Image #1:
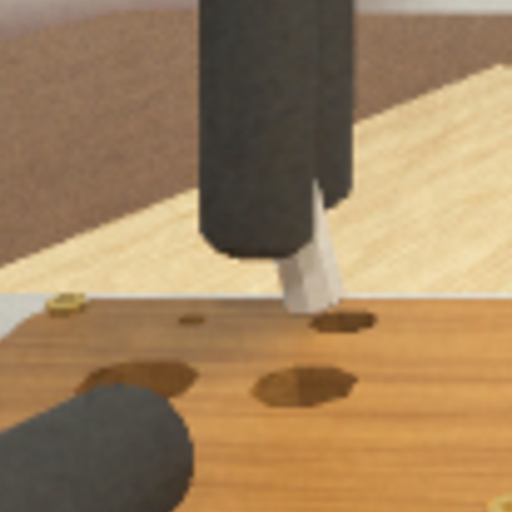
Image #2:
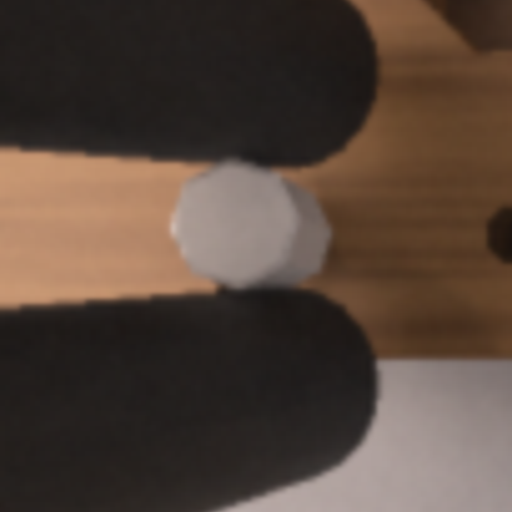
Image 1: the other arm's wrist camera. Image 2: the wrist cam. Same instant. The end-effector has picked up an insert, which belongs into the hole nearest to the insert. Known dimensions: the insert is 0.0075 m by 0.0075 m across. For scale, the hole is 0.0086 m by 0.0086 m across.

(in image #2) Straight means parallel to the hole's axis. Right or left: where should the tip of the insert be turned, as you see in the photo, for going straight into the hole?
right

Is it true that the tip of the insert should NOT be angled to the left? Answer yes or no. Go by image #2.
yes

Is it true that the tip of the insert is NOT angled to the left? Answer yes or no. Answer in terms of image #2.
no

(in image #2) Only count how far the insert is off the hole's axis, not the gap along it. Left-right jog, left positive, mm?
3.4 mm
